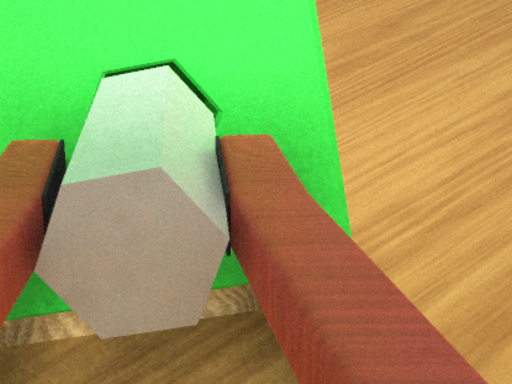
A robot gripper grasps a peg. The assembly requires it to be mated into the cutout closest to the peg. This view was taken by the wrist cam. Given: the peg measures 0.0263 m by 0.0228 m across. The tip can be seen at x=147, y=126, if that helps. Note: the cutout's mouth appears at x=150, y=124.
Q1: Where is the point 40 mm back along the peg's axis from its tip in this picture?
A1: x=134, y=226
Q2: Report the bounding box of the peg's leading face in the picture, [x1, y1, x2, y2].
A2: [85, 66, 210, 183]
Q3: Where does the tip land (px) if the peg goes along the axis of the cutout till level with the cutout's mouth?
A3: x=148, y=114
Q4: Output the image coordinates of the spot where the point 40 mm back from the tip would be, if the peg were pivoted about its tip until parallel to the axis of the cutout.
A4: x=141, y=231
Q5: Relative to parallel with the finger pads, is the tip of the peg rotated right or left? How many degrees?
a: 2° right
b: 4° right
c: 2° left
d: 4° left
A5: a
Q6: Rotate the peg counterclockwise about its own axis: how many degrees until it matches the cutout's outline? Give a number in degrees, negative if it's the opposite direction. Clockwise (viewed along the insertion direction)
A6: -1
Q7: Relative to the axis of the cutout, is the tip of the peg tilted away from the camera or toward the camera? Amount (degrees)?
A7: away, 1°
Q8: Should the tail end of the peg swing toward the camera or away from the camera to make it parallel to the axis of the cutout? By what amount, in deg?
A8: away, 1°
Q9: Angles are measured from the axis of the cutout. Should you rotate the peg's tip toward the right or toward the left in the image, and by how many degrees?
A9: Toward the left, 2°
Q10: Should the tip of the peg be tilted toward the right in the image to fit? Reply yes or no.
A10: no
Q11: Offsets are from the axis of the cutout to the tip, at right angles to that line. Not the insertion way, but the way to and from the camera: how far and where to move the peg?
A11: 2.3 mm farther from the camera
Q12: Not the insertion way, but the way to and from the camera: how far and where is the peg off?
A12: 2.3 mm too close to the camera
